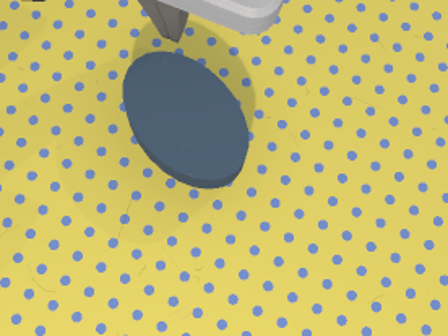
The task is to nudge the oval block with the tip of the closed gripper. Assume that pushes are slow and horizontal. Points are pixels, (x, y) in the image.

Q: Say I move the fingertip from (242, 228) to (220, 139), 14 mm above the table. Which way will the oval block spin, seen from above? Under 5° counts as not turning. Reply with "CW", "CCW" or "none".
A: CCW
